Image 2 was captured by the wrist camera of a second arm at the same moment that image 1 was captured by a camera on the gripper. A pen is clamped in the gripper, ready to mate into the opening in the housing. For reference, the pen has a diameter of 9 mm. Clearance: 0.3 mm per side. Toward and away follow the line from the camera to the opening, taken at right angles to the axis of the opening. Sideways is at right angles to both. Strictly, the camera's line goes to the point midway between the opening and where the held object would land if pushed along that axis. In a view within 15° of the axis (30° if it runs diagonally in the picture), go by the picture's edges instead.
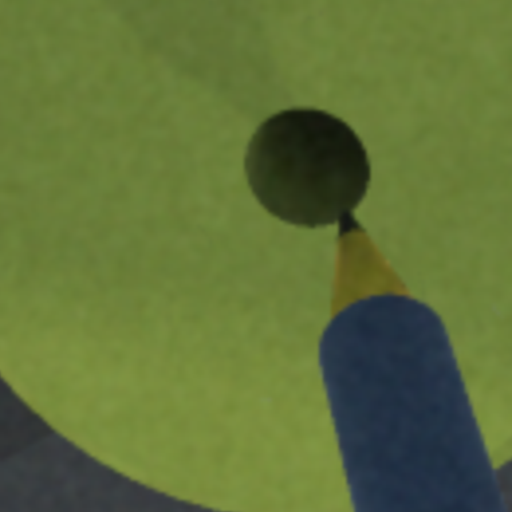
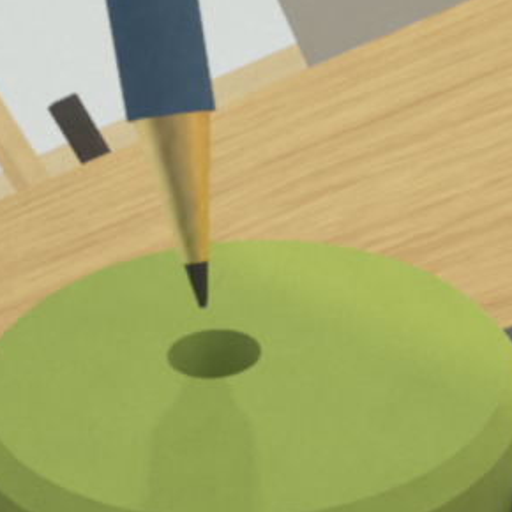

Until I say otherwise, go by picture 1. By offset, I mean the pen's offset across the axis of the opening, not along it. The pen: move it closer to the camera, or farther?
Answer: Closer
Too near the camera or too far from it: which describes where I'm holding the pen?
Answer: Too far from it.
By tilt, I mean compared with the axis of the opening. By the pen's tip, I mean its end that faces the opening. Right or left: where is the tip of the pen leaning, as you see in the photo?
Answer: left
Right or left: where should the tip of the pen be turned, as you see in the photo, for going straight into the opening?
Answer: right
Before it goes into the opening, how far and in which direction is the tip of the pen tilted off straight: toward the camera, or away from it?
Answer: 1.7° toward the camera
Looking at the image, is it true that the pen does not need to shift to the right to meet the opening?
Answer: Yes
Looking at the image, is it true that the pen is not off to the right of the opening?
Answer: No
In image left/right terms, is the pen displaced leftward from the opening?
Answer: No
